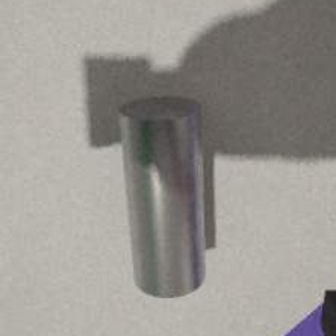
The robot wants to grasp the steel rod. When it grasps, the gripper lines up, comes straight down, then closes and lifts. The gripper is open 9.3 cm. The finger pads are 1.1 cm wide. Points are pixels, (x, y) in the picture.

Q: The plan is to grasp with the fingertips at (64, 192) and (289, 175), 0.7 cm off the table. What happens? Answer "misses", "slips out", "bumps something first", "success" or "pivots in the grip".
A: success
